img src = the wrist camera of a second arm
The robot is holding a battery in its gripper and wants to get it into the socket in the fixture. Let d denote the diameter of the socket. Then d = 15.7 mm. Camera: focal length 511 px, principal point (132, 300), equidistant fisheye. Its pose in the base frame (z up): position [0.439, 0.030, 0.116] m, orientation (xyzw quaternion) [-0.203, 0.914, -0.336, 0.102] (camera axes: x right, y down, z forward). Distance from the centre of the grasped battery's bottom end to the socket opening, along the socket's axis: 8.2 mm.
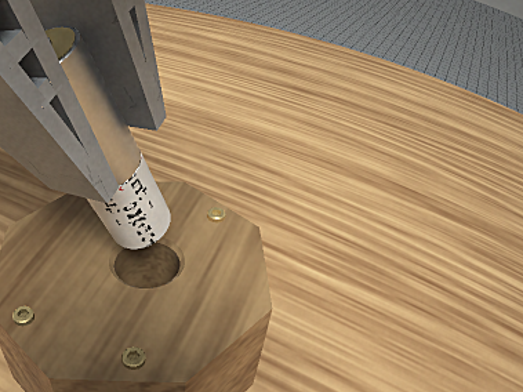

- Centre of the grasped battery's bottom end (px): (141, 223)
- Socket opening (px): (146, 260)
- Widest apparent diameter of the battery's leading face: 62 px
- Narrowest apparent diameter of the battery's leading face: 46 px
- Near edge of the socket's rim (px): (148, 284)
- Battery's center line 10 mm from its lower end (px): (125, 197)
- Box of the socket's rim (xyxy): [113, 238, 180, 284]
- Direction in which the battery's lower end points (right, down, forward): [0.34, 0.46, 0.82]
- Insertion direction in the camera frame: [0.05, 0.66, 0.75]
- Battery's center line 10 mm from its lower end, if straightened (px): (139, 188)
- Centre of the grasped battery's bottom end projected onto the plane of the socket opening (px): (142, 249)
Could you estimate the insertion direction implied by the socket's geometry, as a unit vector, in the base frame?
[0.00, 0.00, -1.00]
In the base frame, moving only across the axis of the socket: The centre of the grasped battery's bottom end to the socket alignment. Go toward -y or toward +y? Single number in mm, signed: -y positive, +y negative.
-3.0
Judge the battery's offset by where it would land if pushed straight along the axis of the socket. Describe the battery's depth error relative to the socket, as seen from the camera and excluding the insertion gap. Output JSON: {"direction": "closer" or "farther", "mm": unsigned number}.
{"direction": "farther", "mm": 3.8}
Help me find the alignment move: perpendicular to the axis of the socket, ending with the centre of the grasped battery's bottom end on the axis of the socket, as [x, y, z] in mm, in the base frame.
[-2.6, 3.0, 0.0]
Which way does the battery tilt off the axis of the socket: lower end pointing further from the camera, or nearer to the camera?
Further
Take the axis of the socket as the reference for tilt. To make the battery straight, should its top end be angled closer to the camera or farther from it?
It should be angled farther from the camera.
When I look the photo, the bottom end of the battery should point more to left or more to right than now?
left
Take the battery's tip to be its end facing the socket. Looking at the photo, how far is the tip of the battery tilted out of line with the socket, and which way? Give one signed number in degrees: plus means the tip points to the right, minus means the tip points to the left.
17°
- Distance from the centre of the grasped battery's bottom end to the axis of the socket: 3.9 mm
